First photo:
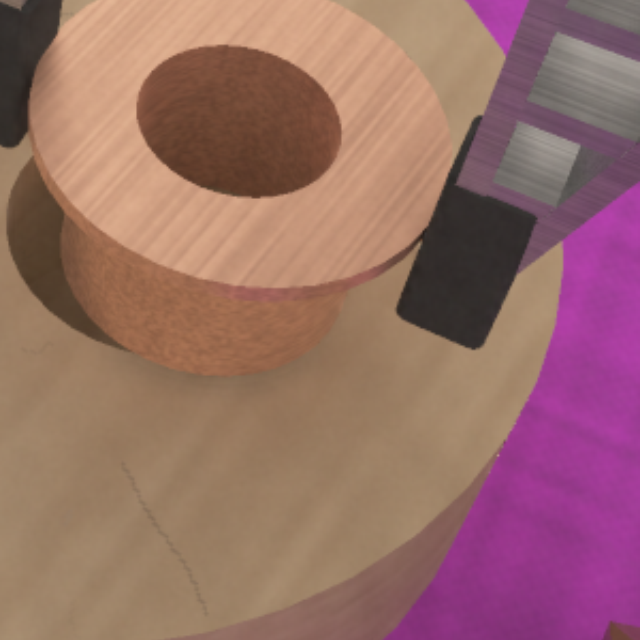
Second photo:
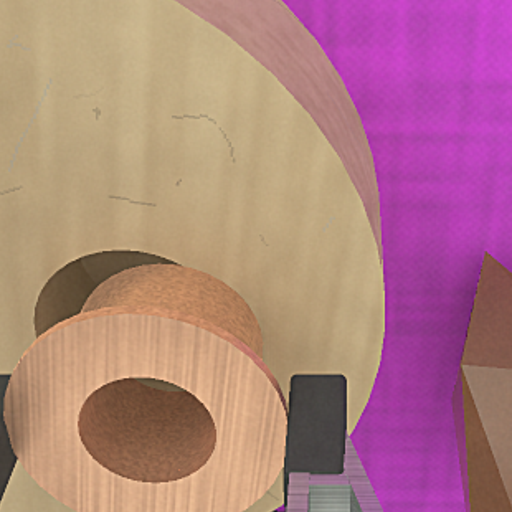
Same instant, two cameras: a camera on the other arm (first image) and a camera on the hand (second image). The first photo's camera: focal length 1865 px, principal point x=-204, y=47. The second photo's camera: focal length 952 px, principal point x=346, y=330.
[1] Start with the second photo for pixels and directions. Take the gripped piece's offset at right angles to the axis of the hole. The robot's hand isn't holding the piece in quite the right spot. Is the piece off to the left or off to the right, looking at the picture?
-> It's off to the right.

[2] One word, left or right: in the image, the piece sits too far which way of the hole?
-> right

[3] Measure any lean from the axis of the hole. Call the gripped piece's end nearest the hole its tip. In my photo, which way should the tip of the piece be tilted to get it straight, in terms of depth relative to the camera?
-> Toward the camera

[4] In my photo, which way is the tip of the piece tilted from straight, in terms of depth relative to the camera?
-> Away from the camera
